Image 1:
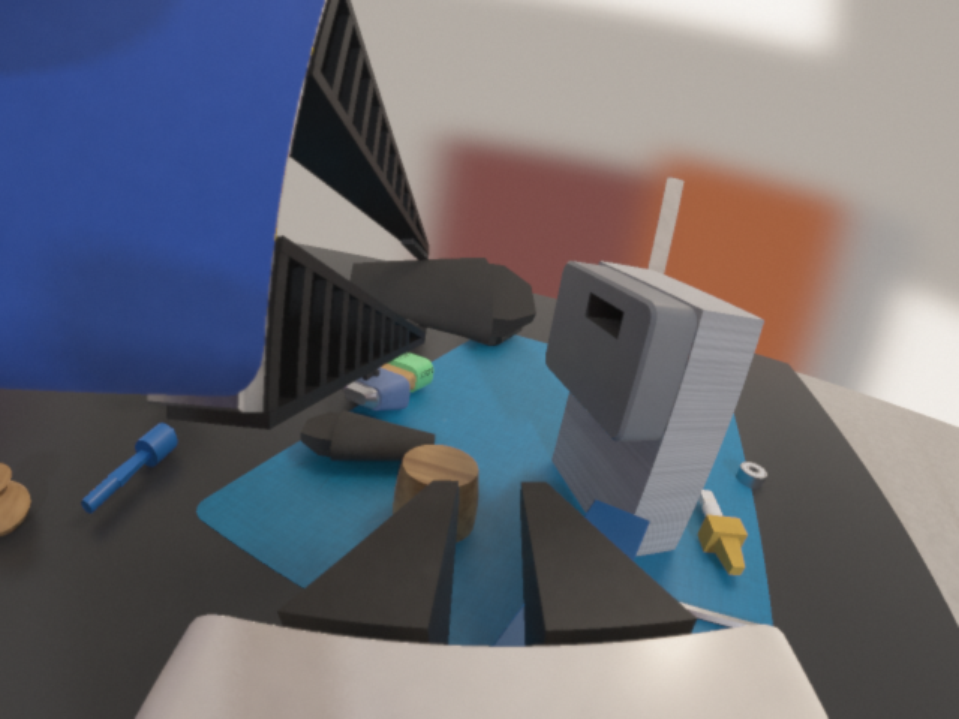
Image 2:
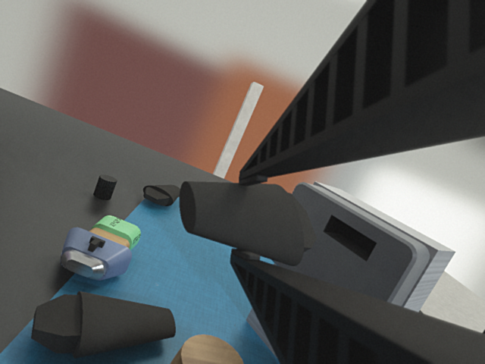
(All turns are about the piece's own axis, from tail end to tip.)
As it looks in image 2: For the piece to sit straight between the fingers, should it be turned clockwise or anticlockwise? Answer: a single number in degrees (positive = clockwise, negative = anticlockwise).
31
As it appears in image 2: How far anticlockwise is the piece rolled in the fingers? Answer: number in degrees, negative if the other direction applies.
31
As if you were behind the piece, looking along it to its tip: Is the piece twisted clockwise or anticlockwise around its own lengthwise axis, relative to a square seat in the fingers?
anticlockwise
